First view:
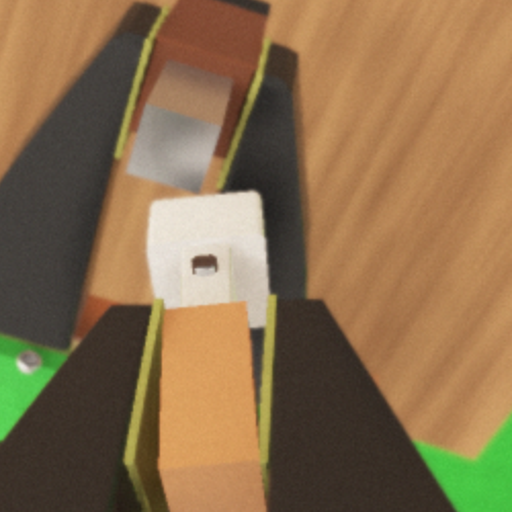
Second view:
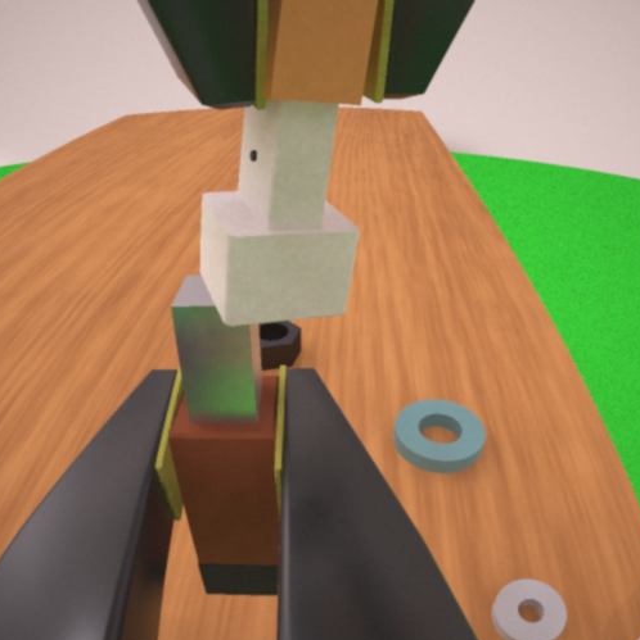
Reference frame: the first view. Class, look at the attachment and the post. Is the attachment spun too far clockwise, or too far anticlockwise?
anticlockwise
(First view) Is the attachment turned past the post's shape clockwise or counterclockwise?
counterclockwise
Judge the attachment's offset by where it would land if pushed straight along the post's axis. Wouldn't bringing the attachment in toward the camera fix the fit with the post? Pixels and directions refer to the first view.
Yes
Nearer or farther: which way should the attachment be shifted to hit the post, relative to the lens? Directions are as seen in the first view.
Nearer
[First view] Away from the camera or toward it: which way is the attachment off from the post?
away
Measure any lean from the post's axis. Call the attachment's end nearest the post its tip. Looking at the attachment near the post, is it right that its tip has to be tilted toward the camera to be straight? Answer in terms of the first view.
No
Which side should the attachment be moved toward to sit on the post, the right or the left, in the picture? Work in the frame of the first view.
left
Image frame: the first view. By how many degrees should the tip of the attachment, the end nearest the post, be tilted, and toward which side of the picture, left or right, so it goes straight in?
7° to the right
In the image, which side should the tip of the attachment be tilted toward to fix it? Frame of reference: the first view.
Right
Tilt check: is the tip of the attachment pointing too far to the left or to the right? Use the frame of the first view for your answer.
left
